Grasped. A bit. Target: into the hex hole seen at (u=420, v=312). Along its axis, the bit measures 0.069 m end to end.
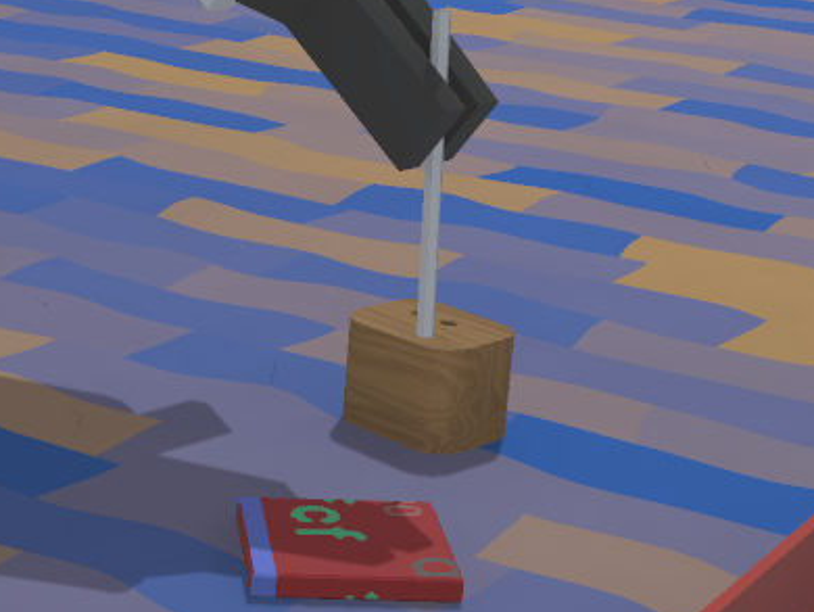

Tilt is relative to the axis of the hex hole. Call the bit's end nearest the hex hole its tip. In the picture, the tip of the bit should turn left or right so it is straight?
left
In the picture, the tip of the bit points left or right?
right
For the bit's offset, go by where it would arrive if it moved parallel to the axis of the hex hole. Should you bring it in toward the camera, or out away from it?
Out away from it
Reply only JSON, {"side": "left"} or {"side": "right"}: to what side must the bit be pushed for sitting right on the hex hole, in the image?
{"side": "left"}
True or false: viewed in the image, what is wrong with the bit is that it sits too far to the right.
True
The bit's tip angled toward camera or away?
toward
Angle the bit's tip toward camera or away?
away
